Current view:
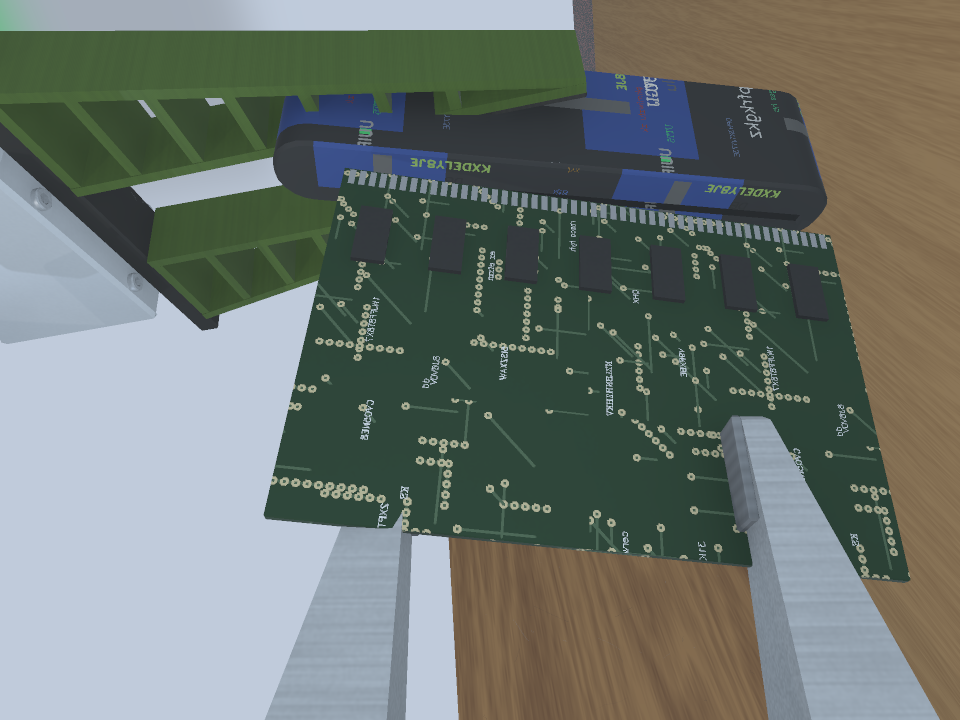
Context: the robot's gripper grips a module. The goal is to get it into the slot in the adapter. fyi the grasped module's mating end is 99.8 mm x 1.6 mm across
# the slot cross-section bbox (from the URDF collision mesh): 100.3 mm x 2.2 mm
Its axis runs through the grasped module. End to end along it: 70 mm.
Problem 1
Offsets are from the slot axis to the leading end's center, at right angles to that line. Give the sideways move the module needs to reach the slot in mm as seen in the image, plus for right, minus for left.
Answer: -2 mm

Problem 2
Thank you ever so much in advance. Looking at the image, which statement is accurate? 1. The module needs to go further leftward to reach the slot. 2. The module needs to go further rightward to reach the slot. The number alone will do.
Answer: 1

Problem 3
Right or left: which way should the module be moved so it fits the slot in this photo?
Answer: left

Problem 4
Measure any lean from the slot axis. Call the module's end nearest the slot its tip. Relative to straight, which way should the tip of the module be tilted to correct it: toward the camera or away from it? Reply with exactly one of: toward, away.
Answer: toward

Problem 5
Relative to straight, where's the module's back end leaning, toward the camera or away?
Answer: It's leaning toward the camera.

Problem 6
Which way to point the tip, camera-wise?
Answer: Toward the camera.

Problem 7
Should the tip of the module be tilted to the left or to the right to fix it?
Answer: The tip should be tilted to the left.

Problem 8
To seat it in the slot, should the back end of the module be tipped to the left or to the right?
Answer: right

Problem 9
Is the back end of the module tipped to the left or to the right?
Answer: left

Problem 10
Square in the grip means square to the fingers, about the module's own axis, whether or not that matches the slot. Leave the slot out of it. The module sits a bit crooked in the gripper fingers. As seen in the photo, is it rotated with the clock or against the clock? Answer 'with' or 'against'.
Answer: with

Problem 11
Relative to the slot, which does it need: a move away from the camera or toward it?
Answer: away
